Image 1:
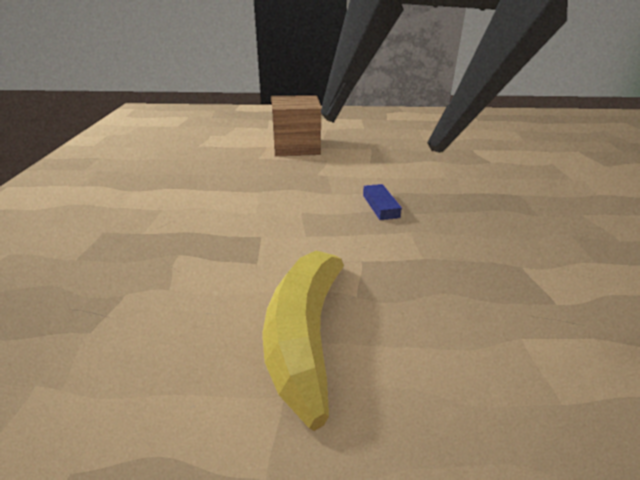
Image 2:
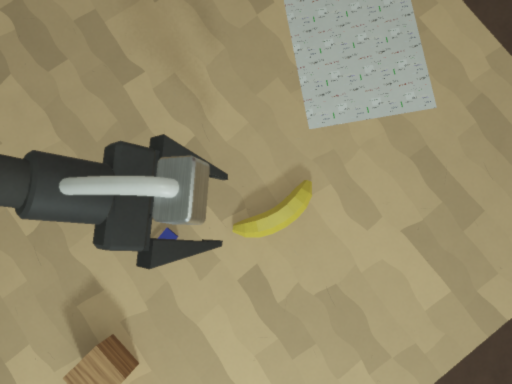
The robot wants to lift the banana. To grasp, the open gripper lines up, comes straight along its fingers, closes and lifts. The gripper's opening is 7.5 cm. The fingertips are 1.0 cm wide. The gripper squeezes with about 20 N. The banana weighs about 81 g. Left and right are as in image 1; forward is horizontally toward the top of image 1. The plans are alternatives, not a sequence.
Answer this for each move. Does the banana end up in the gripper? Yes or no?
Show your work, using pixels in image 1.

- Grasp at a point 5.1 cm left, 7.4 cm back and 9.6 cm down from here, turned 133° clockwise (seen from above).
Open fingertips: [229, 331] and [353, 324]
Their height above the table: 1.7 cm
Way in: clear.
The fingers overlap it by 2.3 cm from their tips.
Width at the pads: 3.4 cm
Once gripped, the pads press on it about 5° from head-on.
Weight: about 81 g
Center of mass: [302, 313]
The pads can hold that.
Answer: Yes

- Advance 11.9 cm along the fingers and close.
Open fingertips: [244, 273] and [329, 329]
Their height above the table: 2.9 cm
Way in: clear.
The fingers overlap it by 0.7 cm from their tips.
They meet a corner or a slope.
That's too steep for friction to hold.
Answer: No

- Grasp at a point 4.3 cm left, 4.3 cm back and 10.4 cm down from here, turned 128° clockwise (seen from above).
Open fingertips: [251, 309] and [361, 297]
Their height above the table: 0.8 cm
Way in: clear.
The fingers overlap it by 3.6 cm from their tips.
Width at the pads: 4.1 cm
Once gripped, the pads press on it about 5° from head-on.
Weight: about 81 g
Center of mass: [302, 313]
The pads can hold that.
Answer: Yes

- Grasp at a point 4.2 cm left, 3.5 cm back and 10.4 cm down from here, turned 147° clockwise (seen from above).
Open fingertips: [256, 289] and [362, 301]
Their height above the table: 0.9 cm
Way in: clear.
The fingers overlap it by 3.5 cm from their tips.
Width at the pads: 3.6 cm
Once gripped, the pads press on it about 10° from head-on.
Weight: about 81 g
Center of mass: [302, 313]
The pads can hold that.
Answer: Yes

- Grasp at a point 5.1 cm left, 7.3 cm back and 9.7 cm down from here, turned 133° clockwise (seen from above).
Open fingertips: [229, 331] and [352, 324]
Their height above the table: 1.6 cm
Way in: clear.
The fingers overlap it by 2.4 cm from their tips.
Width at the pads: 3.4 cm
Once gripped, the pads press on it head-on.
Weight: about 81 g
Center of mass: [302, 313]
The pads can hold that.
Answer: Yes
